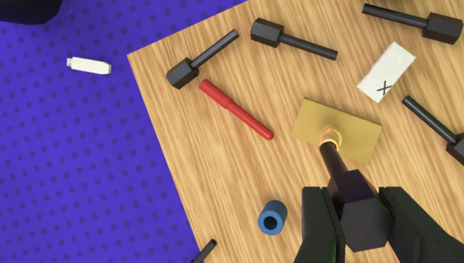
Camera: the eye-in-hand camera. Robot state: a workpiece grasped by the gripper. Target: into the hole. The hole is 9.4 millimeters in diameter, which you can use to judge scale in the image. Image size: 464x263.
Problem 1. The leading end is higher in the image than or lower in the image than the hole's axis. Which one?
Higher

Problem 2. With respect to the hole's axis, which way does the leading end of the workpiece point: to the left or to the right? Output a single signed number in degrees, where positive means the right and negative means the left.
-11

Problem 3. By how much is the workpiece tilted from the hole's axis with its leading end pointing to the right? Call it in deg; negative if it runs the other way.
-11

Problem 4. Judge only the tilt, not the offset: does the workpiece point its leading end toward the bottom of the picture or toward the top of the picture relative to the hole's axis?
Up

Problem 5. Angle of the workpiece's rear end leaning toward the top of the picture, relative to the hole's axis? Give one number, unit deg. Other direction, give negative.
-6

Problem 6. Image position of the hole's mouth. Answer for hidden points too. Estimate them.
(329, 148)

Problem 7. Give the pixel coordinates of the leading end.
(327, 149)

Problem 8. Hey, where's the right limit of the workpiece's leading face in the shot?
(335, 149)

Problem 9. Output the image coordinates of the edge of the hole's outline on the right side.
(336, 148)

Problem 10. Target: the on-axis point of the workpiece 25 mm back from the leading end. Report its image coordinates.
(336, 167)

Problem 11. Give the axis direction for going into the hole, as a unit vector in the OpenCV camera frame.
[0.20, -0.06, 0.98]

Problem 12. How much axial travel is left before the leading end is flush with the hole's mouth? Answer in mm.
Hard to tell when looking along the axis: roughly 29 to 54 mm. A look from the side would settle it.

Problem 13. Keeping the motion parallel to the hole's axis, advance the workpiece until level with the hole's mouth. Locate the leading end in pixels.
(330, 132)

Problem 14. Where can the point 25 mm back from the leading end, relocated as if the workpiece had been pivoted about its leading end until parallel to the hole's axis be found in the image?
(325, 161)
